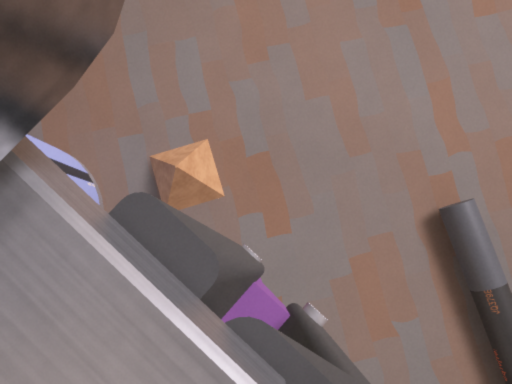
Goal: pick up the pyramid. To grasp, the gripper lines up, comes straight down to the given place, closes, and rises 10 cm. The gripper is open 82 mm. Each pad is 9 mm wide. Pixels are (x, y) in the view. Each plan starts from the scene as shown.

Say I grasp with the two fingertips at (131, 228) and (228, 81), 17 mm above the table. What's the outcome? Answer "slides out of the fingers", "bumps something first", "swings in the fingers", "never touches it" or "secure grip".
slides out of the fingers

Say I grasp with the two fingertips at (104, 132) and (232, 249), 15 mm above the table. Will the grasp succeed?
No

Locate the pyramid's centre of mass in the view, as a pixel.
(184, 173)
